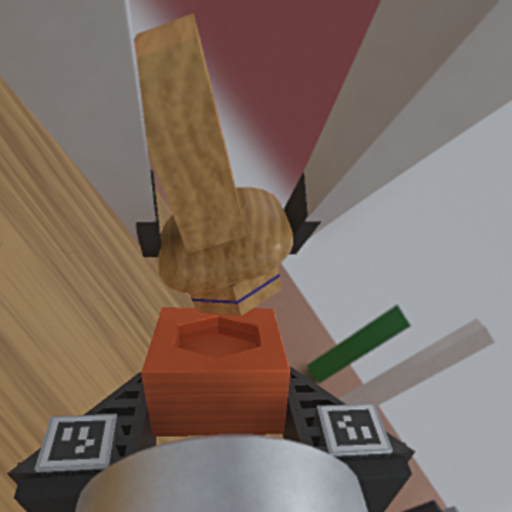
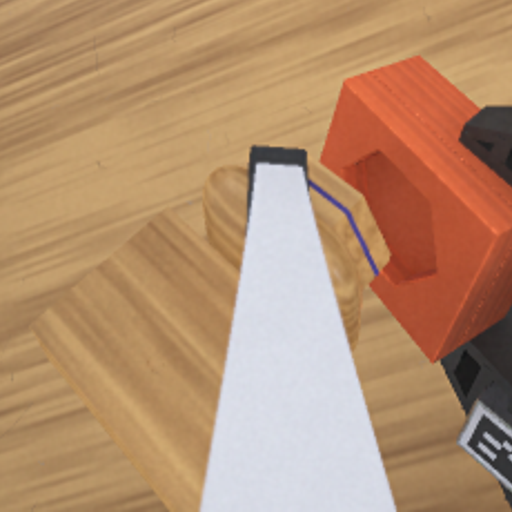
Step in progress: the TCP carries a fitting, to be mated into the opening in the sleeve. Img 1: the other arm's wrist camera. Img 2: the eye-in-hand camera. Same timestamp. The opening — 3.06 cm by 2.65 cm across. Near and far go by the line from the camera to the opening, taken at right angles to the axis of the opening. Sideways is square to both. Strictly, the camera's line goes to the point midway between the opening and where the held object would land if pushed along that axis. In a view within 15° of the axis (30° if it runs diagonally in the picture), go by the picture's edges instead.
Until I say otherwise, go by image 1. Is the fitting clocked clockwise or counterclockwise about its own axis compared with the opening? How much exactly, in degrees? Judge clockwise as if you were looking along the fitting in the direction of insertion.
2 degrees counterclockwise
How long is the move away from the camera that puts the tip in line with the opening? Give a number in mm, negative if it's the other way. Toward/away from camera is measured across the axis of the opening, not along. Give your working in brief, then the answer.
Image 1: tip at x=237, y=288, opening at x=217, y=334
Image 2: tip at x=333, y=208, opening at x=386, y=219
Let g be the gap along the axis, d the offset away from image 1's camera, and s the offset to the right in image 1
s ≈ 6.5 mm
In image 1 it looks 13.9 mm out along the axis: 0.9 g + 0.43 d - 0.01 s = 13.9
In image 2 it looks -6.2 mm across the axis (down is positive): -0.89 d - 0.45 s = -6.2
Solving: g = 13.8 mm, d = 3.7 mm
Answer: -3.7
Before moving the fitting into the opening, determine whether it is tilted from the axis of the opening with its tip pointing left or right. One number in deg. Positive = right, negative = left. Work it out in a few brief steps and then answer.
Tip at x=237, y=288
50 mm back along its center line: x=174, y=77
If it were straight, that would be at x=238, y=66
The difference has a component of 63.2 px left
At about 4.63 px/mm, that's 63.2 / 4.63 = 13.7 mm
Its back end leans asin(13.7 / 50) = 16° that way, so its tip points right
Answer: +16
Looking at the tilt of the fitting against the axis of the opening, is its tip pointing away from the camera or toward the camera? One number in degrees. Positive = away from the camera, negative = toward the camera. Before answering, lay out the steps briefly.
If it were straight, the fitting would be seen about 71° from end-on
It's seen about 59° from end-on
Its back end leans 71 - 59 = 12° toward the camera, so its tip points away from the camera
Answer: +12
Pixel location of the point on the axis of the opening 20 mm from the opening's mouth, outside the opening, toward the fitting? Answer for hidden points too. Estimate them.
x=215, y=270
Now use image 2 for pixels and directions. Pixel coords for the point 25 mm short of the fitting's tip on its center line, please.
x=245, y=296
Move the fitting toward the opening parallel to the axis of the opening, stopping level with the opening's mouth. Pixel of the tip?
x=383, y=186
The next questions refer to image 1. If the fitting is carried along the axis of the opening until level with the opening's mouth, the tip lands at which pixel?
x=237, y=329
